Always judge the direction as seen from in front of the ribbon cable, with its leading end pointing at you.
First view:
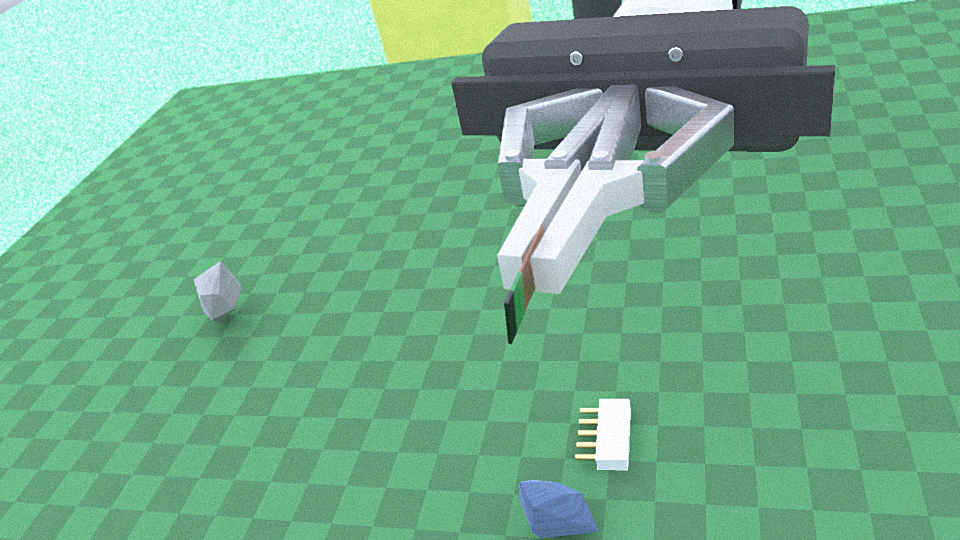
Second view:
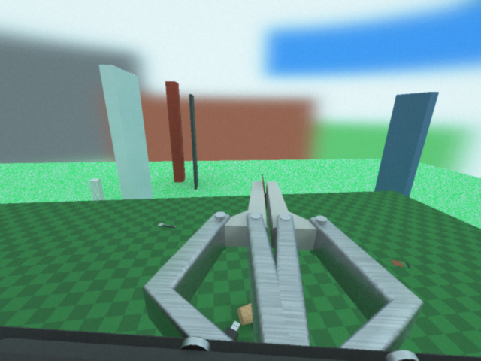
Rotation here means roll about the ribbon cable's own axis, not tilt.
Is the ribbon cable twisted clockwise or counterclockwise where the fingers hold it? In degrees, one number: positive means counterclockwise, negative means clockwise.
-10
